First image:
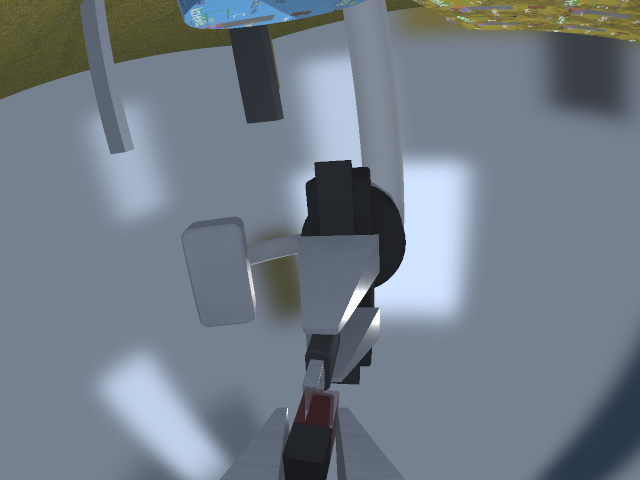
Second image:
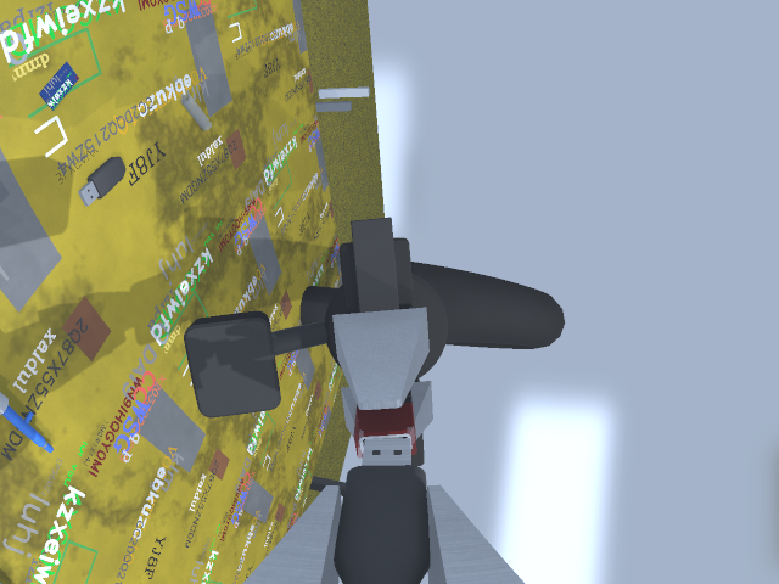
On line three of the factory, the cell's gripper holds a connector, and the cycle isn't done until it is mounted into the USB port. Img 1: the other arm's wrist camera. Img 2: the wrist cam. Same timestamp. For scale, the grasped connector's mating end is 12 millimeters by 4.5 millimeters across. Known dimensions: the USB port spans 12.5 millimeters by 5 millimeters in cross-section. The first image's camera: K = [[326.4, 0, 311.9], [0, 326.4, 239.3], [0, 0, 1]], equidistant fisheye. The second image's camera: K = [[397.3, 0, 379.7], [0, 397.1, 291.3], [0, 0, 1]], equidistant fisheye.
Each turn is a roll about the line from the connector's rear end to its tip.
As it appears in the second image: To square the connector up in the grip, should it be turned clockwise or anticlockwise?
clockwise
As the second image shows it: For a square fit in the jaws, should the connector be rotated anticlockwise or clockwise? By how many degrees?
clockwise, 3°
